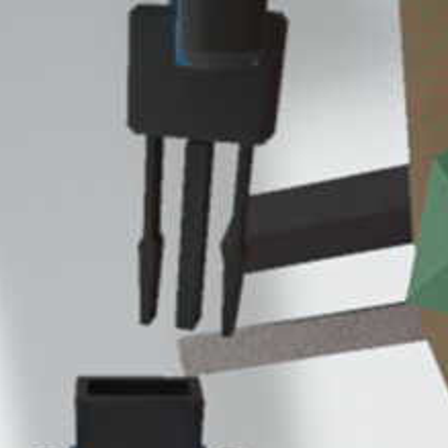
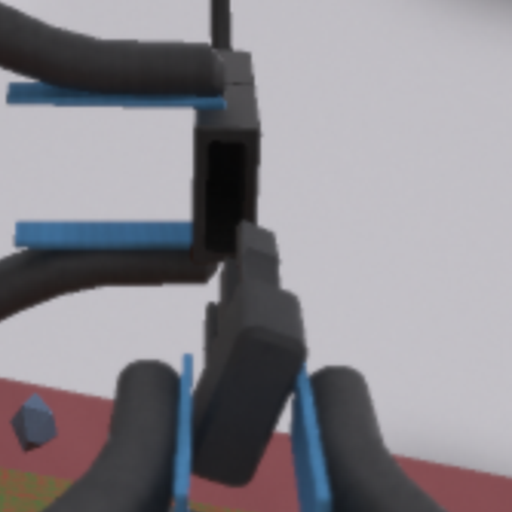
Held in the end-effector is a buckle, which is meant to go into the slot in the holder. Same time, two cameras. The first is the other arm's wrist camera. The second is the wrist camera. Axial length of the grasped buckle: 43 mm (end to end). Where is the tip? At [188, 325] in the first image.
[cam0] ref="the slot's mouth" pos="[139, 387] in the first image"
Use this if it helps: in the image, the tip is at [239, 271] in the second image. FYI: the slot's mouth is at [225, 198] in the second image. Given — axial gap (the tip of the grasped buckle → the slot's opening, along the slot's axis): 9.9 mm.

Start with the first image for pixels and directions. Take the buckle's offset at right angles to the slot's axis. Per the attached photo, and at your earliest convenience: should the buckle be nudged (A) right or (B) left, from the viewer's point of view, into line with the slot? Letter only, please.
B
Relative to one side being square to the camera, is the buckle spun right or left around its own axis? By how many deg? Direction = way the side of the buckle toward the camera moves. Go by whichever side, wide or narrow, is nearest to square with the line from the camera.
12° left
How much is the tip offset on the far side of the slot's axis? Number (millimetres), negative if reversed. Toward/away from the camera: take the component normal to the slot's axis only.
2.9
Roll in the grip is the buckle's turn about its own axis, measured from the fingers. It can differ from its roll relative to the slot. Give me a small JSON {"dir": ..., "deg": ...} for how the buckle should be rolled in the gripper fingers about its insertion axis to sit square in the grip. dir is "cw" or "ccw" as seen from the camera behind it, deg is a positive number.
{"dir": "ccw", "deg": 18}
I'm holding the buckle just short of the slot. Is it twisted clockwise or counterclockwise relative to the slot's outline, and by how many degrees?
Clockwise, 19 degrees.
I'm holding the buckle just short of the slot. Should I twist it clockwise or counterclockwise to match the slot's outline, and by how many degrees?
Counterclockwise, 19 degrees.
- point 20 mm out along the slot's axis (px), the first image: [141, 266]
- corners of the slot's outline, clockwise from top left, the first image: [87, 379], [189, 380], [192, 395], [86, 395]
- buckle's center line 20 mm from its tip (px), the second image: [241, 328]
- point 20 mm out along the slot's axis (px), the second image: [226, 243]
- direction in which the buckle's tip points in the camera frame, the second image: [-0.06, -0.49, 0.87]
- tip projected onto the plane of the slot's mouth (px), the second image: [238, 248]
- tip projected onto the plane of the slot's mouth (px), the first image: [185, 381]
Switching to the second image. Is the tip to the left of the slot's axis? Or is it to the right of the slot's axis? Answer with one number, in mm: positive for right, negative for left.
1.7
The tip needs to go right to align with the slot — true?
no
